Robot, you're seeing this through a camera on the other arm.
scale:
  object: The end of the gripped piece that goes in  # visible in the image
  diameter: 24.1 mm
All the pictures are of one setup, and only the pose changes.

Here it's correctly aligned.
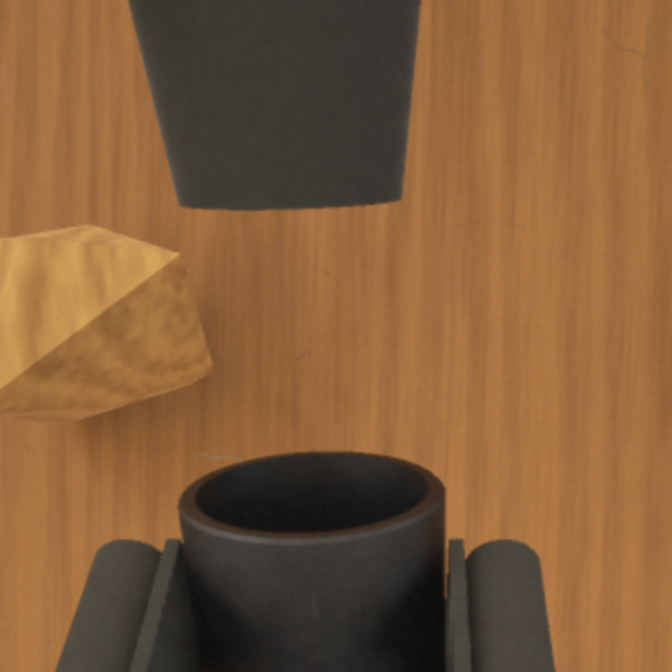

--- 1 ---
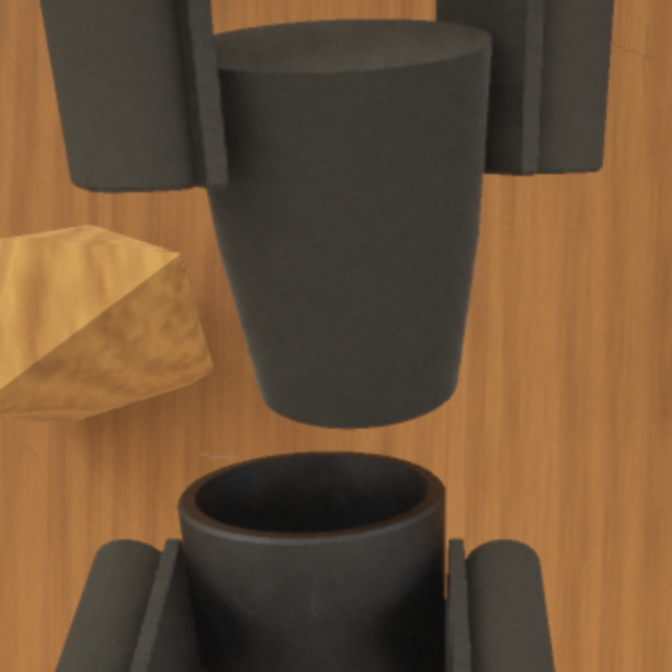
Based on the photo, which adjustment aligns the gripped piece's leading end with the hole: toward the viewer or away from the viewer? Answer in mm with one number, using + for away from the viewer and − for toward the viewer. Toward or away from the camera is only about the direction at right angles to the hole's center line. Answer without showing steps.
-2.3
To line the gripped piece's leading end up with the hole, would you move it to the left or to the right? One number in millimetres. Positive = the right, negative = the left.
-5.5
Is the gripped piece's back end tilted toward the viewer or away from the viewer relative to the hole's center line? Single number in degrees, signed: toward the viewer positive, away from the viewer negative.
+12

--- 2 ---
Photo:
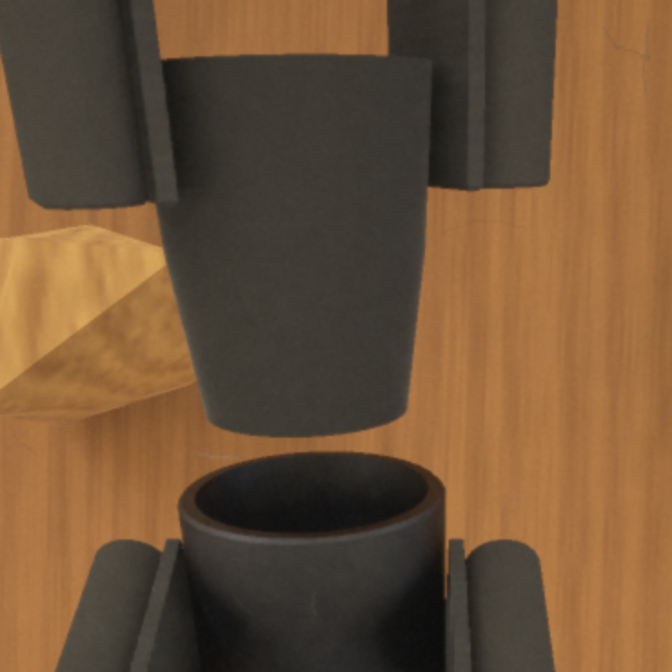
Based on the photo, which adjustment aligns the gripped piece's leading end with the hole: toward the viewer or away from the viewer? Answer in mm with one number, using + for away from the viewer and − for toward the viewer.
+0.1
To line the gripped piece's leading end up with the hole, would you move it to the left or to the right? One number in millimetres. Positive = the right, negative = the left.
-0.1
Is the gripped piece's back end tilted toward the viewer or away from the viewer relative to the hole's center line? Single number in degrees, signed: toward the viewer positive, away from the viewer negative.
0

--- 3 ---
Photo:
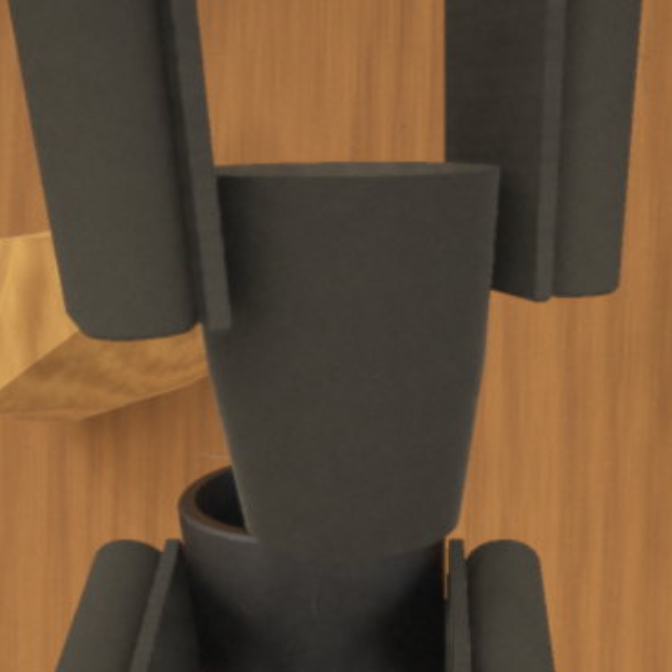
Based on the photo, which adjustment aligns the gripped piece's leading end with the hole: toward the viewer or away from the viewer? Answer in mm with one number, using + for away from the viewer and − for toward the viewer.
+10.8
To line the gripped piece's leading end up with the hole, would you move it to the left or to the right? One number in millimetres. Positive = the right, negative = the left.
-3.9
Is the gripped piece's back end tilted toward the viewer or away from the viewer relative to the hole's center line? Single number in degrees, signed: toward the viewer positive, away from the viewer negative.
0

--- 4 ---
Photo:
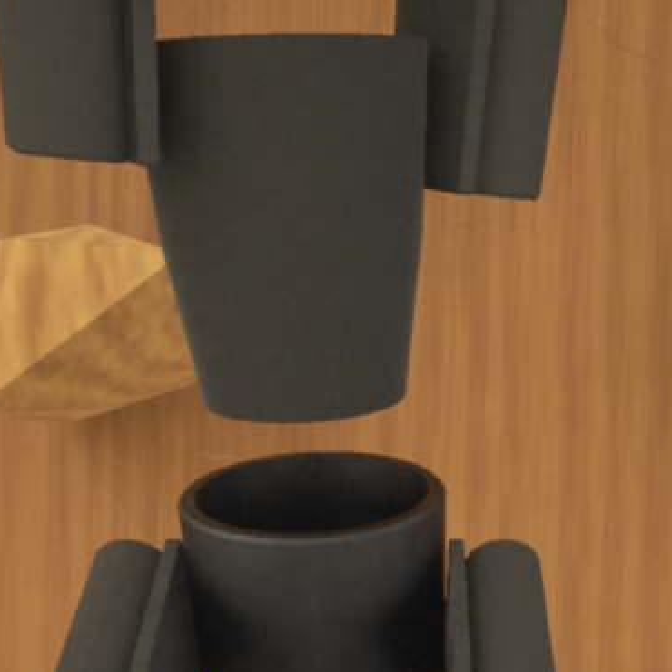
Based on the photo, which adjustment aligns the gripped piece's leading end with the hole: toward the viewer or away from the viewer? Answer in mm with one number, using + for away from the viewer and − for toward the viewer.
+0.1
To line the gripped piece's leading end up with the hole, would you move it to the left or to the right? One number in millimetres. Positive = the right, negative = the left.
0.0
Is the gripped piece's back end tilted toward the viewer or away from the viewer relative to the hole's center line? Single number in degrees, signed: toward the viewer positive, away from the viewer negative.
0

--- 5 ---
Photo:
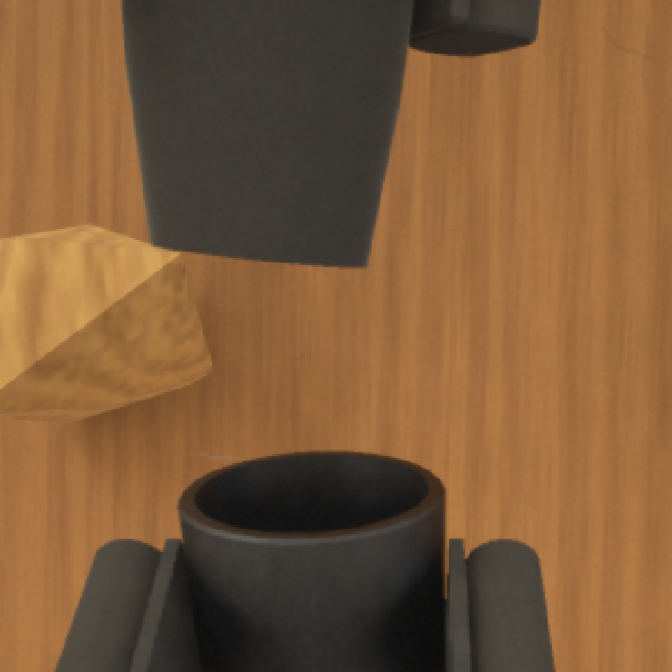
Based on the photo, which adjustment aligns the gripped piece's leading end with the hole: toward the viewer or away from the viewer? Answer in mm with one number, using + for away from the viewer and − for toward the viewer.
-1.6
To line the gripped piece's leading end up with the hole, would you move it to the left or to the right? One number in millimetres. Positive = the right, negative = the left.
+3.2
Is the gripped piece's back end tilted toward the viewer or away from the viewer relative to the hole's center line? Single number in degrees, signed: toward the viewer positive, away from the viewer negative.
-4

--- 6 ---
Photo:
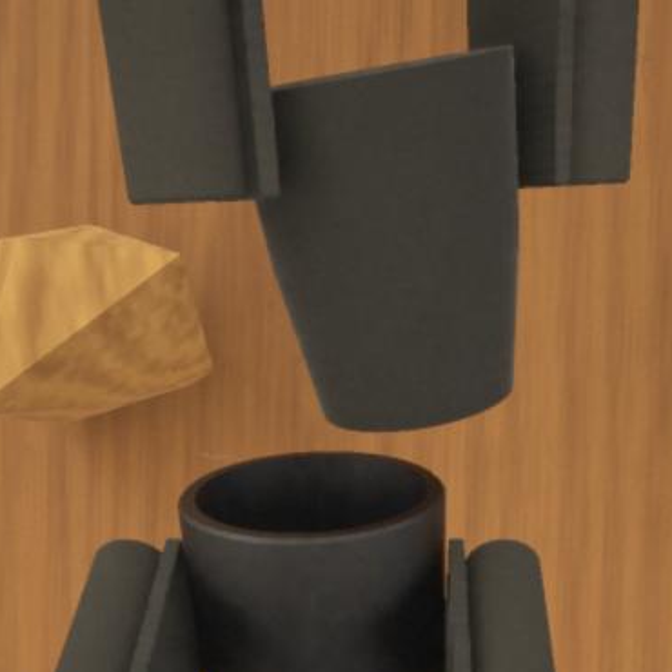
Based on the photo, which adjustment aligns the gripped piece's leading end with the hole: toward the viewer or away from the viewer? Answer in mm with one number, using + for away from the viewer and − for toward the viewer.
-4.2
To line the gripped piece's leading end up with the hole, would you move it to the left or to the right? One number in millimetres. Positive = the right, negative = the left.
-11.4
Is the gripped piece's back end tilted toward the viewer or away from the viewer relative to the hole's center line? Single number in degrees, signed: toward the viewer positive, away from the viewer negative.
+3

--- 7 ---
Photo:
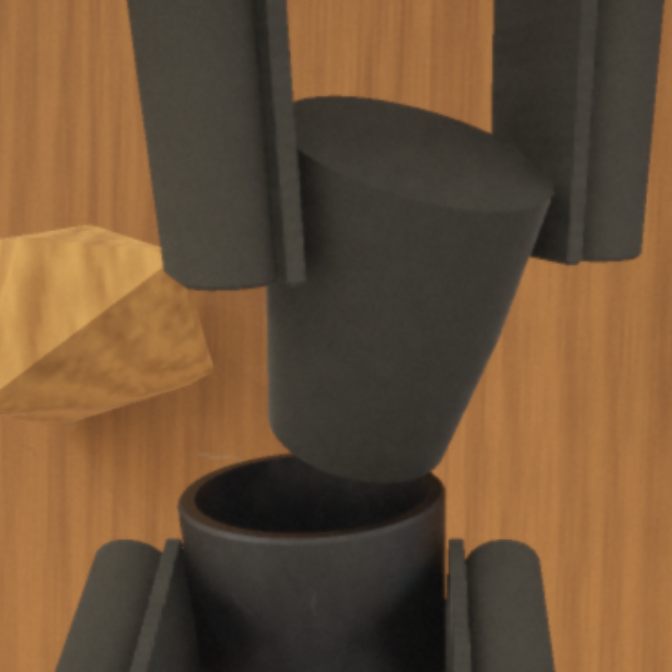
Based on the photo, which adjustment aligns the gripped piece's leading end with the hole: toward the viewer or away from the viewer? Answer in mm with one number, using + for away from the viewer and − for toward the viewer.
-9.1
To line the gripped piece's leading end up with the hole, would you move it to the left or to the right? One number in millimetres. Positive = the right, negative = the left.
-5.3
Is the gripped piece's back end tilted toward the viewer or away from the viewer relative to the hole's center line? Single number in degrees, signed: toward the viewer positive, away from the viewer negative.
+17
